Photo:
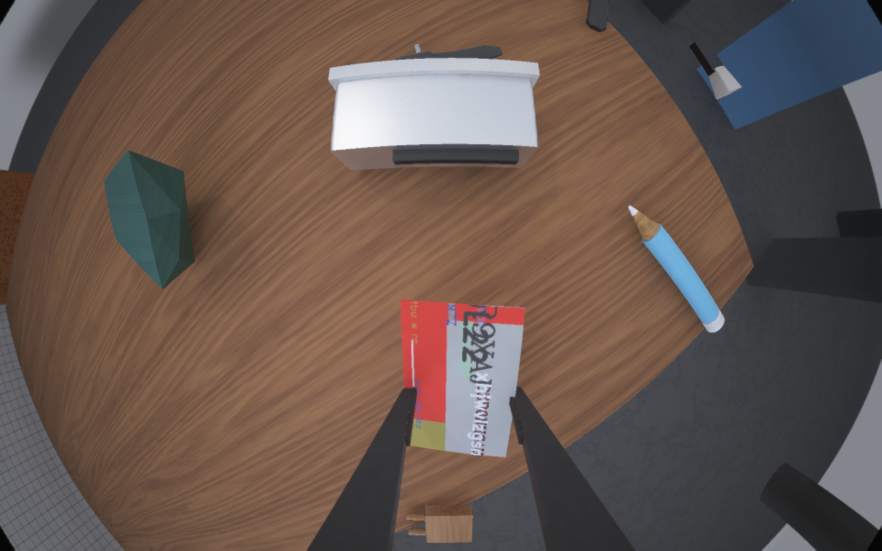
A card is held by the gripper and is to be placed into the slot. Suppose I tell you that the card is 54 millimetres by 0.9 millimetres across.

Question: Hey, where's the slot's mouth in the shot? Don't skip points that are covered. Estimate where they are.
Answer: (456, 161)

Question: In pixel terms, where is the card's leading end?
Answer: (461, 303)

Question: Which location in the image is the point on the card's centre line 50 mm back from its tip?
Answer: (458, 400)

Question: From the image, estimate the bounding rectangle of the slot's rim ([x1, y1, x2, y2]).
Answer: [400, 162, 510, 163]

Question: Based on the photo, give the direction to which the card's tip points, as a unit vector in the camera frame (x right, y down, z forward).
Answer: [0.01, -0.97, -0.22]

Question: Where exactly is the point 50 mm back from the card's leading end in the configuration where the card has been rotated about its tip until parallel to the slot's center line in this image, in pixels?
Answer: (460, 410)

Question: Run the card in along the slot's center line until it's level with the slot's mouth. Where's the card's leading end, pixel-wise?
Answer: (459, 152)

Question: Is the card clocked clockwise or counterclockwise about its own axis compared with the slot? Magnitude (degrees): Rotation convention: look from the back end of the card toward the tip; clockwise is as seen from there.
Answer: Counterclockwise, 11.4°

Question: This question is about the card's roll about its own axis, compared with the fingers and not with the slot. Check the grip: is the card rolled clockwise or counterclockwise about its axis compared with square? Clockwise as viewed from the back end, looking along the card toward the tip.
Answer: Counterclockwise

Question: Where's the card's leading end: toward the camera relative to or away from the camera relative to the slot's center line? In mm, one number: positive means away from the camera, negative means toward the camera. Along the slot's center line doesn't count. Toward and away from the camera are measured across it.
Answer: -14.3

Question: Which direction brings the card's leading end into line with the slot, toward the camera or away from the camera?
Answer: Away

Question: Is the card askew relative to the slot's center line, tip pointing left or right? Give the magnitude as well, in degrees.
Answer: Right, 1.2°

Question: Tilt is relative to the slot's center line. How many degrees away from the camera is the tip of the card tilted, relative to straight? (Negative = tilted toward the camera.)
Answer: -9.5°

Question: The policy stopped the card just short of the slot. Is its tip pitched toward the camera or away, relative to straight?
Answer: Its tip is pitched toward the camera.

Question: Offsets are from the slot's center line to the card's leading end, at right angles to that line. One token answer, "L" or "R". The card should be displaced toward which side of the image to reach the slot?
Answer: L

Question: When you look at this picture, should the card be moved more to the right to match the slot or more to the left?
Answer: left
